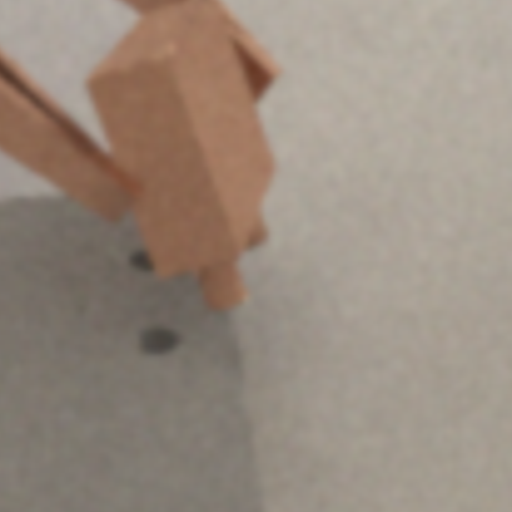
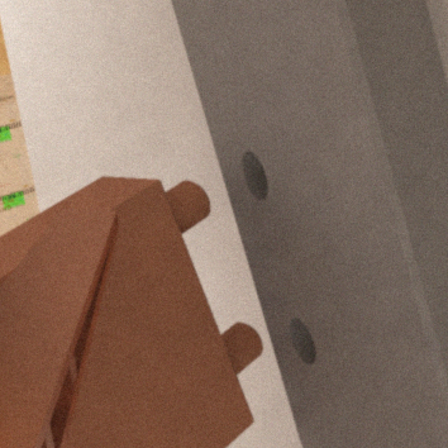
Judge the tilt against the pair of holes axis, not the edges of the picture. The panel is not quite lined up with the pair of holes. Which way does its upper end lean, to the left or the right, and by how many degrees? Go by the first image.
To the left, 15°
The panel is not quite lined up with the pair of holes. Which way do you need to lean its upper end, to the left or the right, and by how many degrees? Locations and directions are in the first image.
To the right, 15°
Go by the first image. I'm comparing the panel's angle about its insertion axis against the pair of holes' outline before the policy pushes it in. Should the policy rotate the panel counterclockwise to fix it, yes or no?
Yes.
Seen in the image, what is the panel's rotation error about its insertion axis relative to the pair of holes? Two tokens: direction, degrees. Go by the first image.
clockwise 11
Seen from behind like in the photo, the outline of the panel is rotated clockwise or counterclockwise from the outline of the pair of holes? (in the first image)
clockwise
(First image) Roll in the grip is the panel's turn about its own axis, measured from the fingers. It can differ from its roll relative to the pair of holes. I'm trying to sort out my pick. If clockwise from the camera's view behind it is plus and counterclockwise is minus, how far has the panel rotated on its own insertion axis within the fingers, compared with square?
-21°
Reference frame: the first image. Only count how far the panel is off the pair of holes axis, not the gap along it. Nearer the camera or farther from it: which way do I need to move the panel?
Nearer the camera.
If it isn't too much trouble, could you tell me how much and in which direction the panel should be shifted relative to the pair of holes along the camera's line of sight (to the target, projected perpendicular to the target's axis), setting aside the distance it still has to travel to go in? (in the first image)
1 mm toward the camera
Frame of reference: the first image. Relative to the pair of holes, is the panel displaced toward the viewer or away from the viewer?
Away from the viewer
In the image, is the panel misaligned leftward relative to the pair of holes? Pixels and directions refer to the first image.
No
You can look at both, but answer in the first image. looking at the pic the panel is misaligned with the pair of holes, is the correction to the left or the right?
to the left
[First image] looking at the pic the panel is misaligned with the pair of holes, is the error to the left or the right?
to the right
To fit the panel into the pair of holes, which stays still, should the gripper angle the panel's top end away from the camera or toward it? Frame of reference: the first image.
Angle the top end 12 degrees toward the camera.
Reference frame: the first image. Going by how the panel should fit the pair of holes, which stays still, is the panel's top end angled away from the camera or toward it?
The top end is angled 12 degrees away from the camera.
